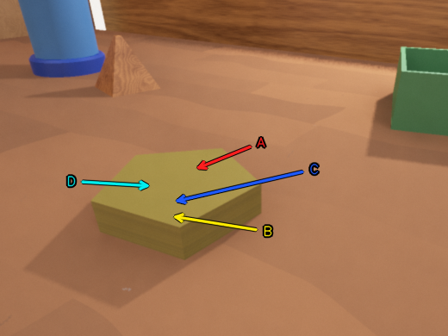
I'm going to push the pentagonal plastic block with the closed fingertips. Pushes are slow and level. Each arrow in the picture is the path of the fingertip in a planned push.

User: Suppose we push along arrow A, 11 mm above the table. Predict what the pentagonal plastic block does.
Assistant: It slides, and turns counterclockwise by about 15° (seen from above).
